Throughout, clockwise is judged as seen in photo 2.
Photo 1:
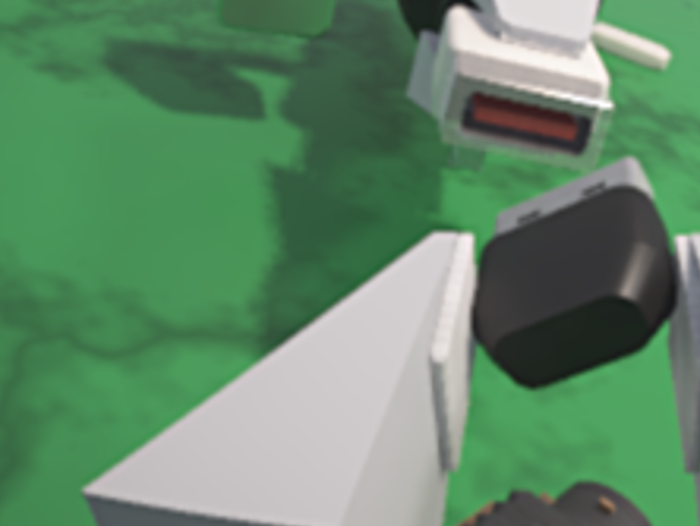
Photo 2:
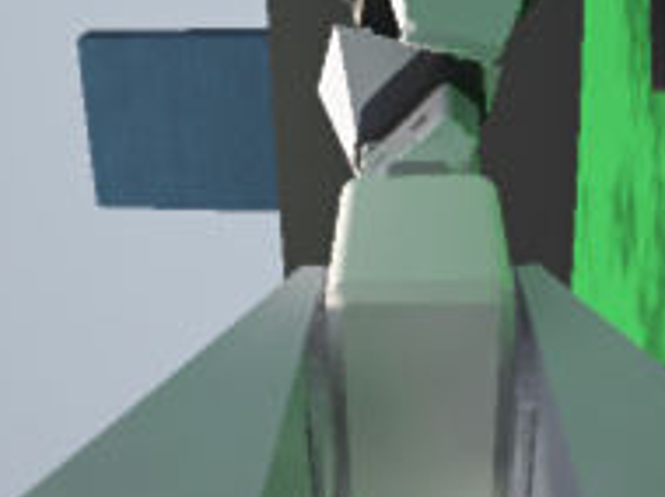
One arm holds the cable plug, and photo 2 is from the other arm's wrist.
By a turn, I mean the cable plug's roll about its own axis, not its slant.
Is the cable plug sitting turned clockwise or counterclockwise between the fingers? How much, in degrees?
26.6° clockwise

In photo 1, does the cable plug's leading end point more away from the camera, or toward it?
away
